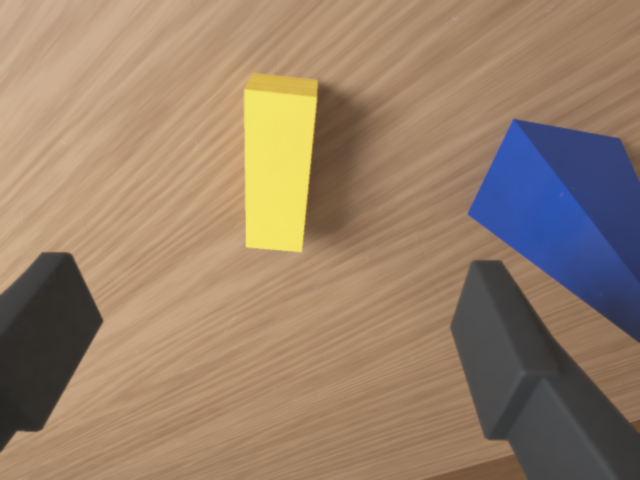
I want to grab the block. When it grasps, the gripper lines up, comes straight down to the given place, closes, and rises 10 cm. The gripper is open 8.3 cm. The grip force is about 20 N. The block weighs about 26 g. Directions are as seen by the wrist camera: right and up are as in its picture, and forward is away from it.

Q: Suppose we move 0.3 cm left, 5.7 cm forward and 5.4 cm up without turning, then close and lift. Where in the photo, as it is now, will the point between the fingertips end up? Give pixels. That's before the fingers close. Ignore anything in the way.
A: [285, 124]

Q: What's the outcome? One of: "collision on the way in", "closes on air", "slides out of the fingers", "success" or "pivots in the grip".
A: success

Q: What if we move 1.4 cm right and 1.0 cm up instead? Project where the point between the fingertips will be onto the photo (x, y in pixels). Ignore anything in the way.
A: [336, 246]
